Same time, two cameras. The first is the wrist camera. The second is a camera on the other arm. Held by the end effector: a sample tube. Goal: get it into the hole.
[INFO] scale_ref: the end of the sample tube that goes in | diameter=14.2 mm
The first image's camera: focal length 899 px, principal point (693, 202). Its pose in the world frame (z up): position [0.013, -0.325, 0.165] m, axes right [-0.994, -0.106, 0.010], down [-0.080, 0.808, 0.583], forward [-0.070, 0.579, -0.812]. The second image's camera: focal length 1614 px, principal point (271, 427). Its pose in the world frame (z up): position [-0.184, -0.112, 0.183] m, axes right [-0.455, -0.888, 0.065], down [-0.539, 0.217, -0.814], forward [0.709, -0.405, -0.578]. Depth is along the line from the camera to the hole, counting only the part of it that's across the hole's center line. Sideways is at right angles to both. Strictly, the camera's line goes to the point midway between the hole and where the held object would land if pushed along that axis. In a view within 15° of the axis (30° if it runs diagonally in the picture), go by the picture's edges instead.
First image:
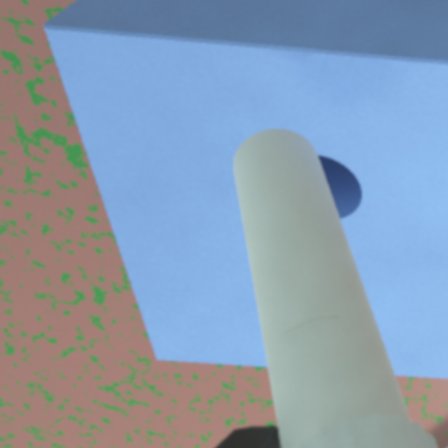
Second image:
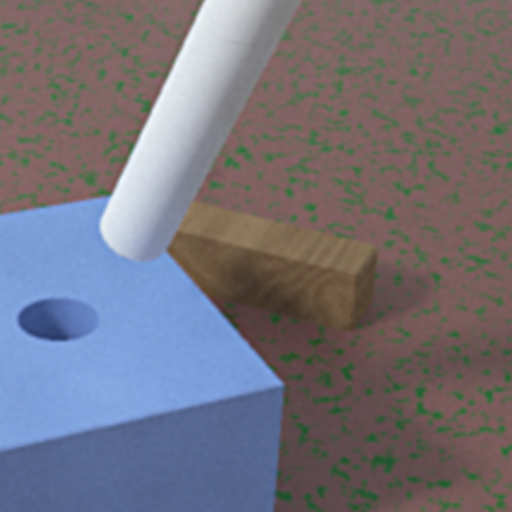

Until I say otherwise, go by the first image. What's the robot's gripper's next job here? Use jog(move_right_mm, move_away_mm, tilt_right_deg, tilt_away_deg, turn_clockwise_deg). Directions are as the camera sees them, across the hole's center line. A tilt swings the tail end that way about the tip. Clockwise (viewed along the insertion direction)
jog(9.4, 13.5, -18, 21, 0)

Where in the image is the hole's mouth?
(321, 188)

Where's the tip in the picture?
(276, 162)

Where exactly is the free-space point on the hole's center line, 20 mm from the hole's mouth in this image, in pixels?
(286, 248)

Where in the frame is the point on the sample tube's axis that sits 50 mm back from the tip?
(315, 310)

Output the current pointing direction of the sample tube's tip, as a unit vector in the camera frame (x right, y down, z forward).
[-0.46, -0.45, 0.76]

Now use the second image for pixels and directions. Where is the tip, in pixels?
(133, 235)

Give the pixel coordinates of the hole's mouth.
(58, 319)

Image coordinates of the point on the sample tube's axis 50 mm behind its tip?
(220, 64)

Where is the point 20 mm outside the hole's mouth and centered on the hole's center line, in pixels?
(57, 231)

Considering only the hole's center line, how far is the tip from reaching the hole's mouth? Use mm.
15.4 mm

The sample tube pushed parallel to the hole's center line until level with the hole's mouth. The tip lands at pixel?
(132, 301)

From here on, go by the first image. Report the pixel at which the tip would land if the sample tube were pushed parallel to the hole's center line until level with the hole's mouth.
(304, 119)

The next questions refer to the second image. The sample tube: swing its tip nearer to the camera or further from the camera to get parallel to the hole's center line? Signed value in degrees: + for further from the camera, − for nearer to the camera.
-22

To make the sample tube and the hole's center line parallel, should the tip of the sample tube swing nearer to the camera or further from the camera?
Nearer
